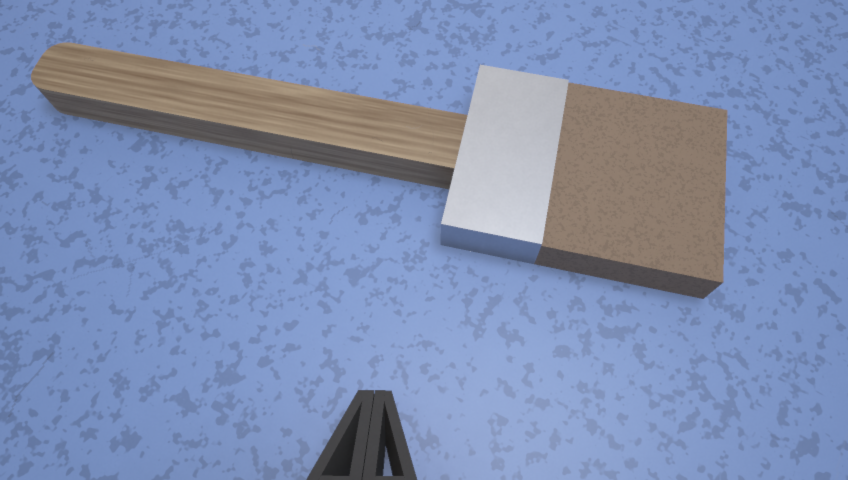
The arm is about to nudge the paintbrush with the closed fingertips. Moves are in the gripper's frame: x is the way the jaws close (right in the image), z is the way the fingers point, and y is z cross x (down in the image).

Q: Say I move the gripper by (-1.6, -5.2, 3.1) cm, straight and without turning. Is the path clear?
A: Yes

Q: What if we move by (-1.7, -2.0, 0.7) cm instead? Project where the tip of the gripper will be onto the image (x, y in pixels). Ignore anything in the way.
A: (301, 321)

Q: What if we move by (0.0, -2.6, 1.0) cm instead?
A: (375, 291)
